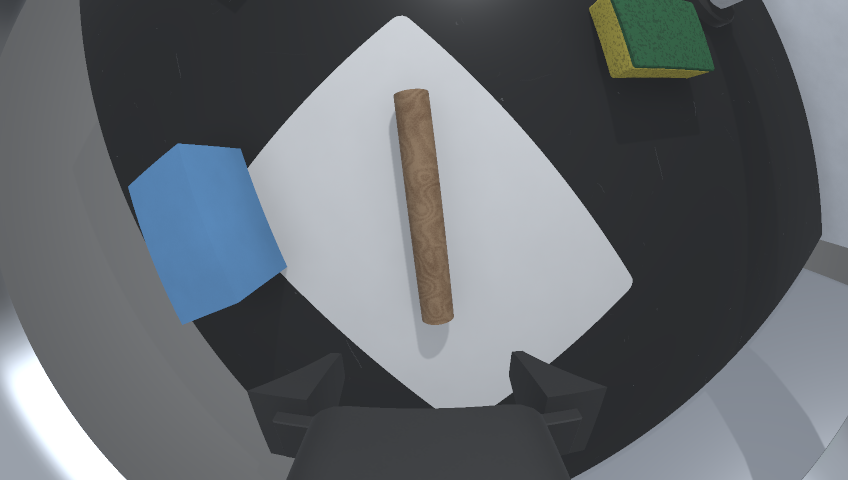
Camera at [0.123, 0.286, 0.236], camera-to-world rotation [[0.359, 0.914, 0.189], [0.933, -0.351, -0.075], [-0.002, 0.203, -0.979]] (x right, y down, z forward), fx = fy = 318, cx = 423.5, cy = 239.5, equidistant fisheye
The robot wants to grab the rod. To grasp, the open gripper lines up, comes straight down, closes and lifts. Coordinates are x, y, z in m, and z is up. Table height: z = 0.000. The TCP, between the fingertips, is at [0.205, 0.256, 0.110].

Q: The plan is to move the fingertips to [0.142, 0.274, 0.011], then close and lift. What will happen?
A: It's held firmly, and lifts cleanly.
